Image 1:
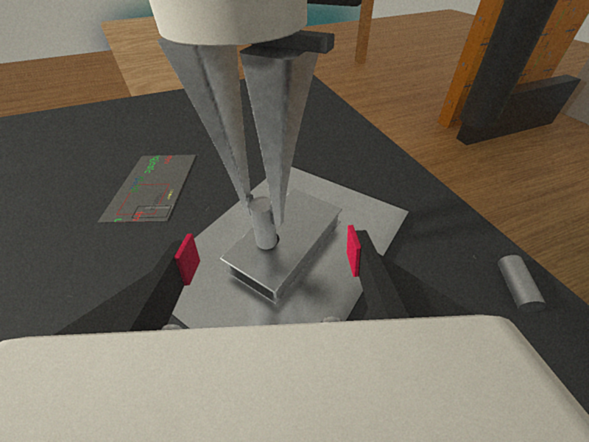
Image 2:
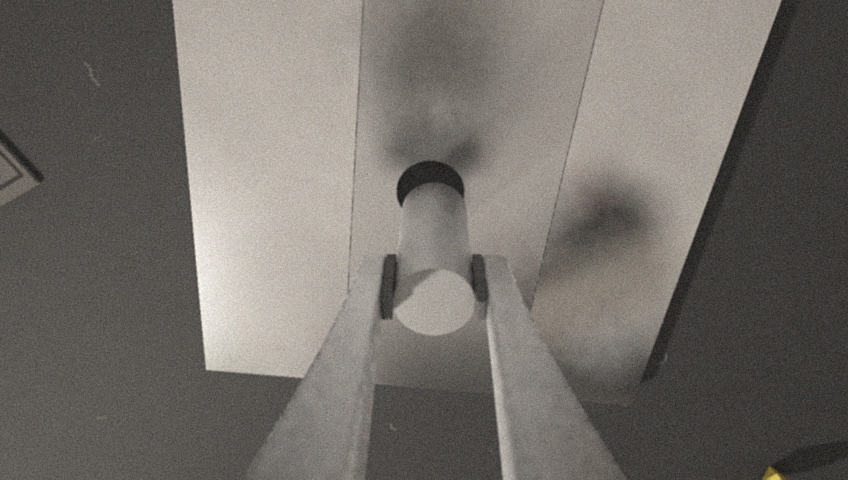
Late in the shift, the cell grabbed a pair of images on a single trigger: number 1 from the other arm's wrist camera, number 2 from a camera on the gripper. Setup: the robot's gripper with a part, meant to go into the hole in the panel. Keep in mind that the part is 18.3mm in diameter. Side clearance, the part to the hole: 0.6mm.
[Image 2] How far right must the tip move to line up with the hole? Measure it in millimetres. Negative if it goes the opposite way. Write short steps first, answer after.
Tip at (434, 211), hole at (430, 192)
Gap along the axis ≈ 3.1 mm
Pushed straight in, it lands at (434, 206)
Its miss has a component of 3.7 px right
Scale that way ≈ 3.5 px/mm
Offset = 3.7 / 3.5 = 1.1 mm
So: -1.1
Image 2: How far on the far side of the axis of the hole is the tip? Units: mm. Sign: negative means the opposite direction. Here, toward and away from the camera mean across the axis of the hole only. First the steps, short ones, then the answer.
Image 2: tip at (434, 211), hole at (430, 192)
Image 1: tip at (266, 241), hole at (268, 239)
Let g be the gap along the axis, d the offset away from image 2's camera, and s the offset to the right in image 2
s ≈ 1.1 mm
In image 2 it looks 5.5 mm out along the axis: 0.43 g + 0.9 d - 0.01 s = 5.5
In image 1 it looks -1.2 mm out along the axis: 0.65 g - 0.6 d - 0.47 s = -1.2
Solving: g = 3.2 mm, d = 4.6 mm
So: 4.6
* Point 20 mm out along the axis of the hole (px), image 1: (266, 224)
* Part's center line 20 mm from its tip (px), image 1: (264, 225)
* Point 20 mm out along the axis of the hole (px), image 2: (430, 226)
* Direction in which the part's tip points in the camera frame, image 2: [0.00, -0.50, 0.87]
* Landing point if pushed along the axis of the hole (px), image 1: (267, 243)
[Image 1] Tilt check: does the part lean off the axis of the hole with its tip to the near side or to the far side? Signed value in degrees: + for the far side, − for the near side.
0
